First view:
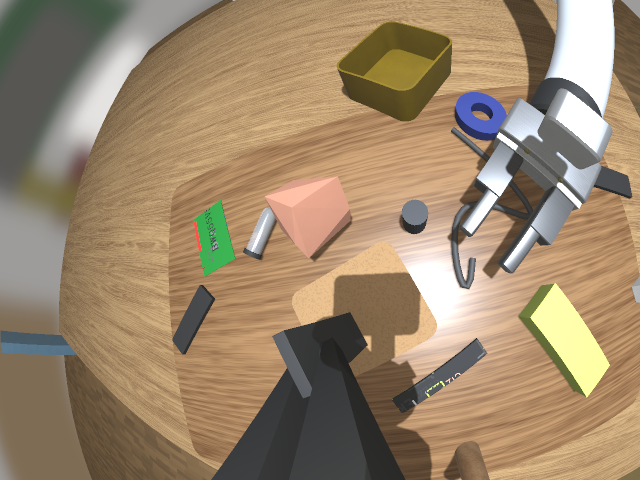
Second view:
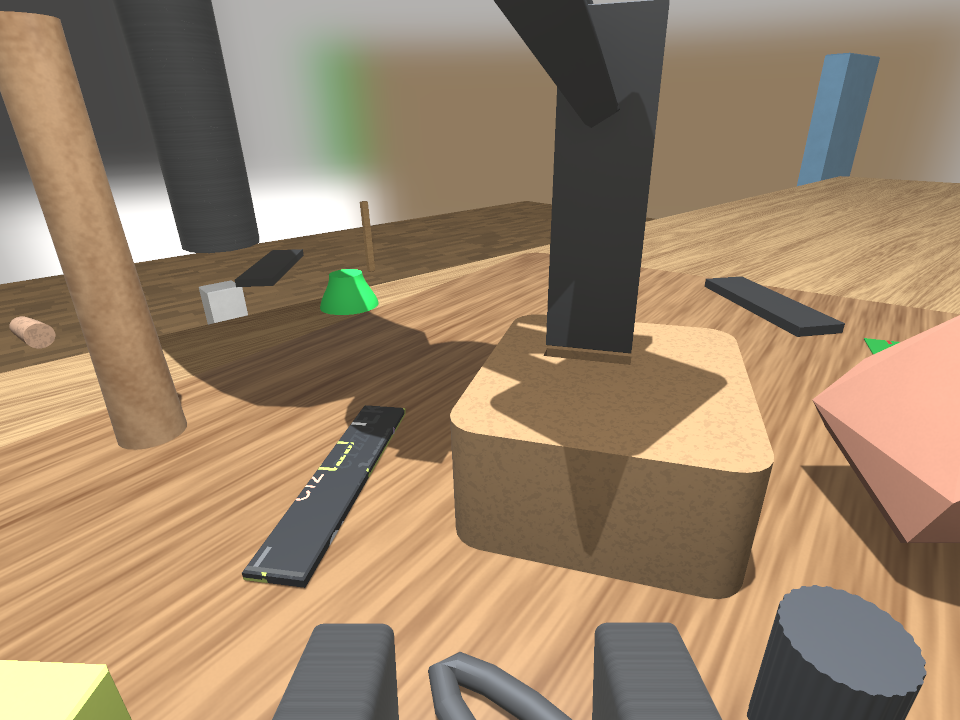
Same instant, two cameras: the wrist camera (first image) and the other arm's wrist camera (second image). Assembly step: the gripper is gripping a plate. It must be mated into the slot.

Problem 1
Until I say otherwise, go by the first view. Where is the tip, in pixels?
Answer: [355, 330]
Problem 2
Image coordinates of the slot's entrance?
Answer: [355, 330]
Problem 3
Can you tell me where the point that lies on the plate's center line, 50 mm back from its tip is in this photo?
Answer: [333, 343]
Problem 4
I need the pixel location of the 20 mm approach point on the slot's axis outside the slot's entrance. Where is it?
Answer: [349, 334]
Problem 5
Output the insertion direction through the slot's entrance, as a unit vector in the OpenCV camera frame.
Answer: [0.35, 0.20, 0.92]
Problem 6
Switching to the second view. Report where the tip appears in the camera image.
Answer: [588, 346]
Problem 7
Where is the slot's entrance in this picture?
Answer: [587, 356]
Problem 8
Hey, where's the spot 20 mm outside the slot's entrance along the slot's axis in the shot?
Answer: [591, 300]
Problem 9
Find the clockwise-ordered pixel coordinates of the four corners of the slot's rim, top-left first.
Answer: [547, 348], [631, 356], [630, 364], [543, 355]
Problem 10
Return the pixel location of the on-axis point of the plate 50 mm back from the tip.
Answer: [600, 192]
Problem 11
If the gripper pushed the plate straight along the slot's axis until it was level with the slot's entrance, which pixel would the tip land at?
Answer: [587, 357]
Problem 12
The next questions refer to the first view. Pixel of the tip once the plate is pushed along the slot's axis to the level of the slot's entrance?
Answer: [356, 329]
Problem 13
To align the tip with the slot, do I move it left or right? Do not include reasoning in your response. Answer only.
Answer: left
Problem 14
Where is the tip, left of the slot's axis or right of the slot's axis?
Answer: right
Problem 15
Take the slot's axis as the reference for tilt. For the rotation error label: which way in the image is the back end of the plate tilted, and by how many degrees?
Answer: Left, 3°
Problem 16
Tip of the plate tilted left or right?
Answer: Right
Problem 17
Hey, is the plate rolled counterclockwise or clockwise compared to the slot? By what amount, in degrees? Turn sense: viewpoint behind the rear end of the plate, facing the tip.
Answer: 0°
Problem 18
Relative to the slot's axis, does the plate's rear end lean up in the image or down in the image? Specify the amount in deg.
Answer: down, 1°
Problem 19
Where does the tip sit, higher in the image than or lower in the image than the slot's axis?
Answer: higher
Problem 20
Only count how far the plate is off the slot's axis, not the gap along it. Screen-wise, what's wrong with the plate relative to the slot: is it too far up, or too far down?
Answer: It's too far up on the screen.
